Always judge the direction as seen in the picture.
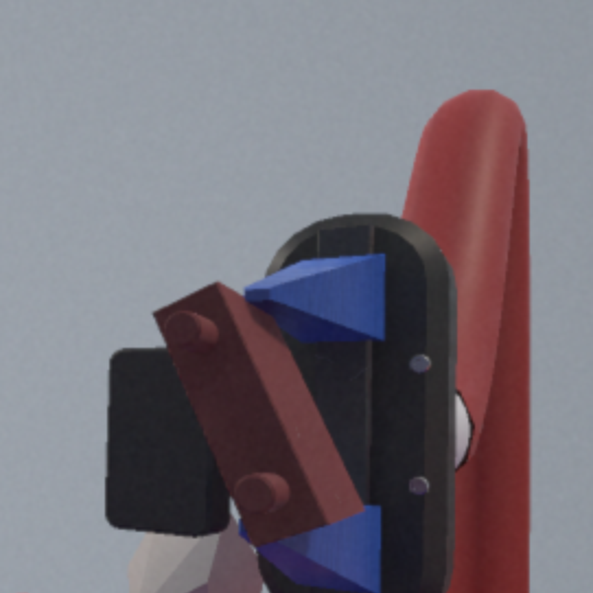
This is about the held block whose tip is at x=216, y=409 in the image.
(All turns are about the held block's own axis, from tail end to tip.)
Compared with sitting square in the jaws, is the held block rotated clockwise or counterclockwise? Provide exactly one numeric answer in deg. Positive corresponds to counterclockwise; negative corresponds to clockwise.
+24.3
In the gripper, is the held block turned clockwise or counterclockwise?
Counterclockwise
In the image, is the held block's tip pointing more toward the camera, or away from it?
Toward
